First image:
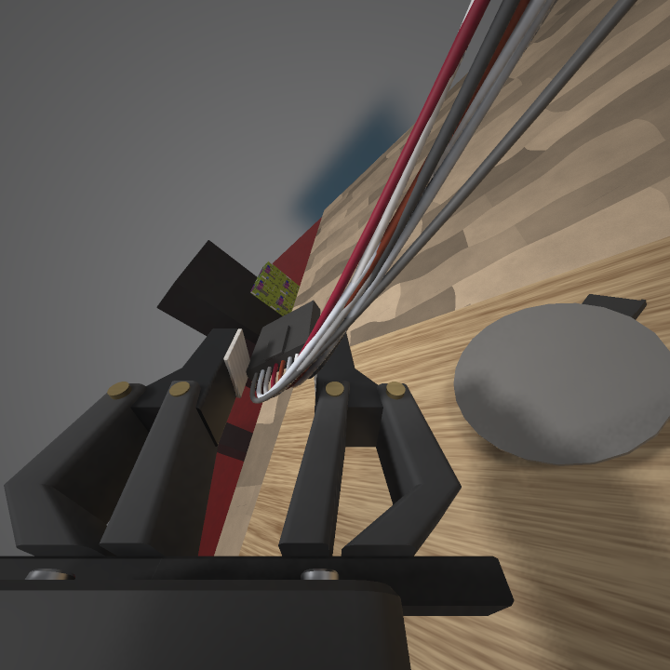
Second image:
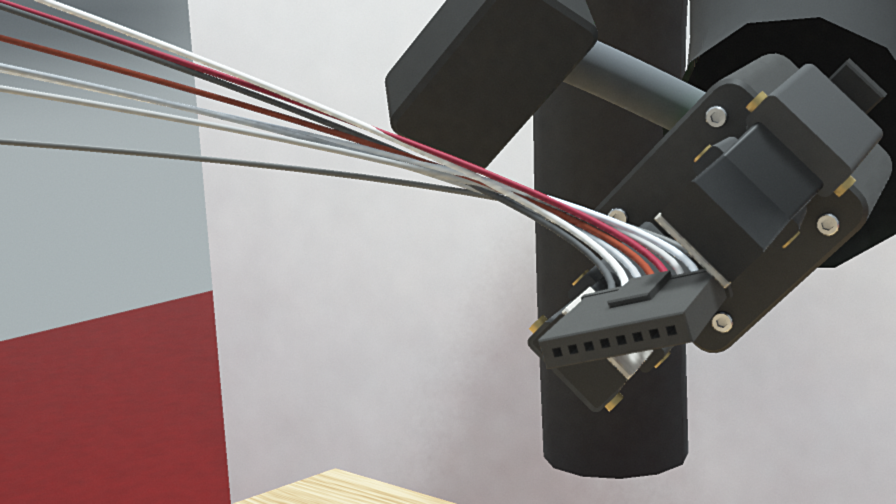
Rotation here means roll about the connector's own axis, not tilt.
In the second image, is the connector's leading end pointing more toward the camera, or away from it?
toward
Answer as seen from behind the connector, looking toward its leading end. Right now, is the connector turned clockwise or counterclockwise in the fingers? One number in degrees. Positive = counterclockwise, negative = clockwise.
31
